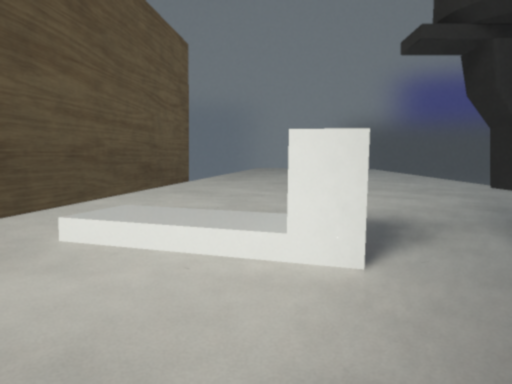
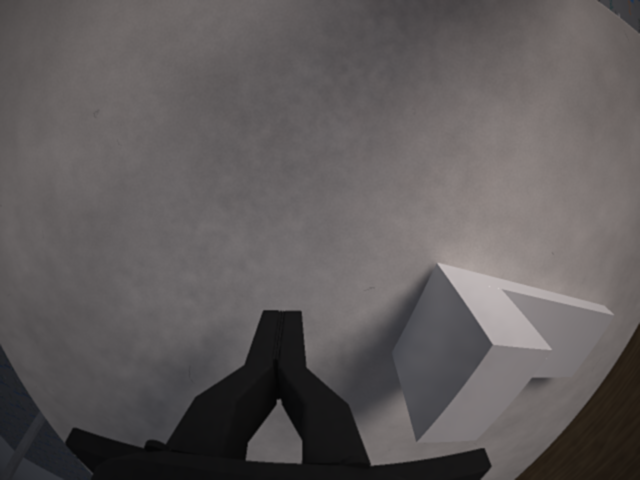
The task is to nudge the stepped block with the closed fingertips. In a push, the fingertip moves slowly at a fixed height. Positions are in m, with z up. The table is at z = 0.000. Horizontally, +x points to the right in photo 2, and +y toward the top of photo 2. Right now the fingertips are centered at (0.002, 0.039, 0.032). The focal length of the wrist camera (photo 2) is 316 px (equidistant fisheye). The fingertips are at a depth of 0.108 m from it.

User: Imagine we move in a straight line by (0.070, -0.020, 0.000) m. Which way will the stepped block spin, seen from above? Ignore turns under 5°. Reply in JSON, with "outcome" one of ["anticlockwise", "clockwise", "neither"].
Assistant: {"outcome": "neither"}

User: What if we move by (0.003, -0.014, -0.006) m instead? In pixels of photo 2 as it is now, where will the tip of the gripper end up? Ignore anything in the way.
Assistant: (295, 350)

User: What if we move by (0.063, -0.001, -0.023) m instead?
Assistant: (433, 293)

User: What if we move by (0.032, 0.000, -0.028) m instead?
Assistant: (363, 288)

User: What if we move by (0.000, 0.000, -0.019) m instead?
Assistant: (288, 301)

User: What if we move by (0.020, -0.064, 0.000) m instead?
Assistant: (334, 428)

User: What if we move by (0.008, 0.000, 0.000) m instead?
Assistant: (304, 331)

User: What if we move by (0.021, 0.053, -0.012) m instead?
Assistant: (345, 172)

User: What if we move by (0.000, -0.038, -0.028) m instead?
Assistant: (292, 353)
